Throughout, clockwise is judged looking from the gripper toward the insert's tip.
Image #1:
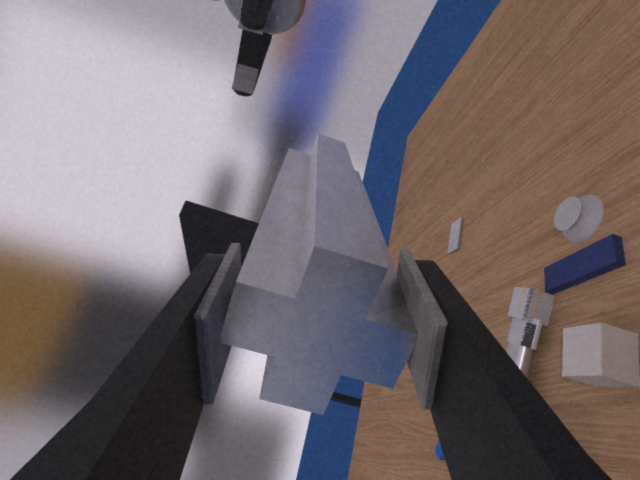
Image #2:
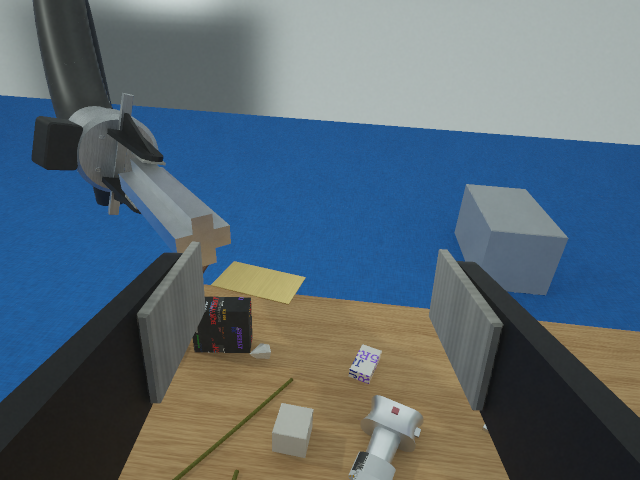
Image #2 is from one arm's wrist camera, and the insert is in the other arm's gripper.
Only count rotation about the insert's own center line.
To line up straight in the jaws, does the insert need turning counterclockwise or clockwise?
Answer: Counterclockwise
